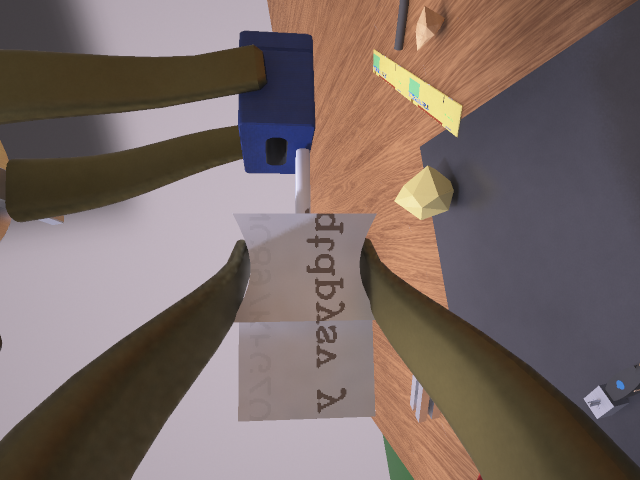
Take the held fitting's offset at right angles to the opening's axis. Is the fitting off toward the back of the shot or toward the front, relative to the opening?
Toward the back
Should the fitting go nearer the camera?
Yes
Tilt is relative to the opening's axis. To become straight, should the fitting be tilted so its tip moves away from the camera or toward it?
It should be tilted so its tip moves away from the camera.
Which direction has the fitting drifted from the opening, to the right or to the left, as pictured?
It has drifted to the right.
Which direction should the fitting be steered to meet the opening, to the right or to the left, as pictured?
It should be steered to the left.
